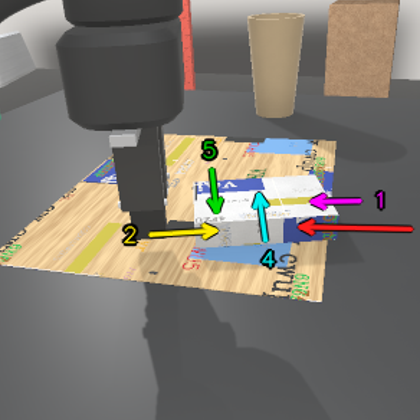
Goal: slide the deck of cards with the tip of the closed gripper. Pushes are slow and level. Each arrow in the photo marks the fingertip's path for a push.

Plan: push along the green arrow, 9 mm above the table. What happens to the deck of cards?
It slides, and turns counterclockwise by about 35° (seen from above).
